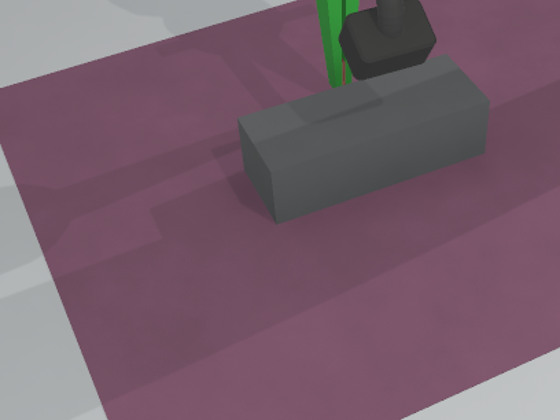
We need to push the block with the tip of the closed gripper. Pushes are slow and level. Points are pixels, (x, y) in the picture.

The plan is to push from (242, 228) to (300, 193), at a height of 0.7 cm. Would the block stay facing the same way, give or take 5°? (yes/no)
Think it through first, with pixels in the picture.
In the picture, it goes mostly right.
The center of mass is at (364, 136). Projected to the push's height, it's at (364, 153).
The push's line passes through the center of mass.
Pushing right, through the center of mass, slides it with almost no turn.
Answer: yes
